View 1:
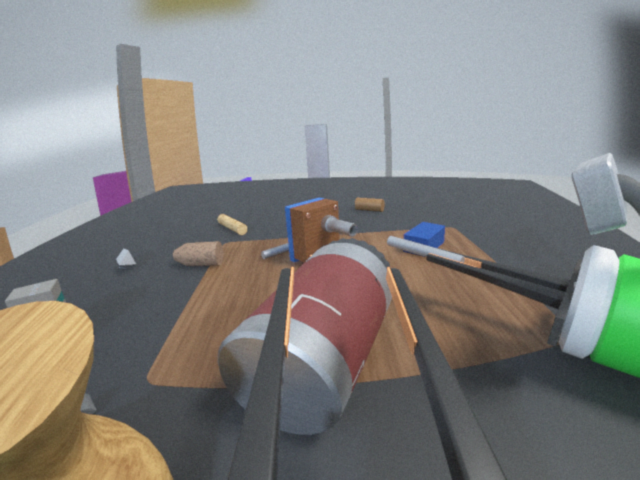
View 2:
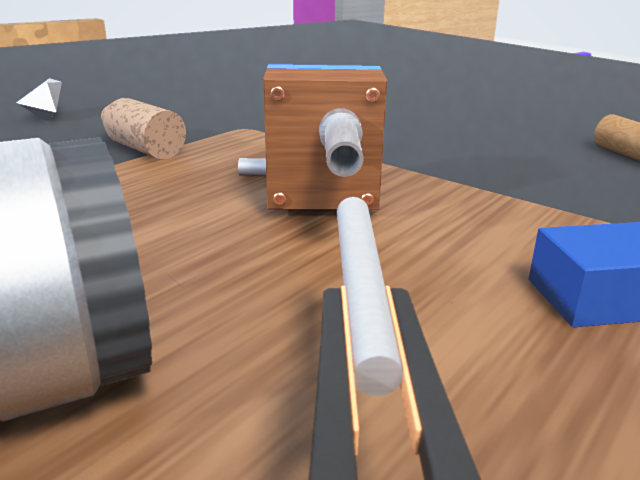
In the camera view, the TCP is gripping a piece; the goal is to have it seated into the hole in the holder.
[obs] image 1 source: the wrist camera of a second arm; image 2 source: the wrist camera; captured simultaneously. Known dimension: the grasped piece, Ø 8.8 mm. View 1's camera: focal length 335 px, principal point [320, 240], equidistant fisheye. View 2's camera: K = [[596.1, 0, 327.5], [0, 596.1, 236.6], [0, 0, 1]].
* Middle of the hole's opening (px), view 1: [353, 230]
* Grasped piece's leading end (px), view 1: [390, 240]
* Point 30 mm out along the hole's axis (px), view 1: [377, 237]
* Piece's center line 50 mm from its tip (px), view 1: [439, 255]
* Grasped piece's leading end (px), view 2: [352, 211]
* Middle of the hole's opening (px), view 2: [344, 159]
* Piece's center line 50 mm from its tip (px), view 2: [367, 310]
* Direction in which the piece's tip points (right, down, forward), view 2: [-0.02, -0.44, 0.90]
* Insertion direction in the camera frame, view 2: [-0.02, -0.44, 0.90]
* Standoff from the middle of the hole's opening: 45 mm
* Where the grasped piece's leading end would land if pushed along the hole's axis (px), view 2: [344, 159]
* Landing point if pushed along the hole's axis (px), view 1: [353, 230]
